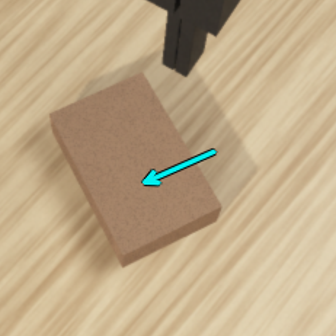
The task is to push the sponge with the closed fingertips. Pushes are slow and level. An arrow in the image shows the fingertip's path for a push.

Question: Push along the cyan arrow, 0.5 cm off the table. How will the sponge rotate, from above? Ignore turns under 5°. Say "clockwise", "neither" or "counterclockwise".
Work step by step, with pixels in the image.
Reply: The push goes from (213, 151) to (145, 182).
In the image, it goes mostly left.
The center of mass is at (132, 167). Projected to the push's height, it's at (132, 172).
The push's line passes below the center of mass.
Pushing left, below the center of mass, turns it clockwise.
Answer: clockwise
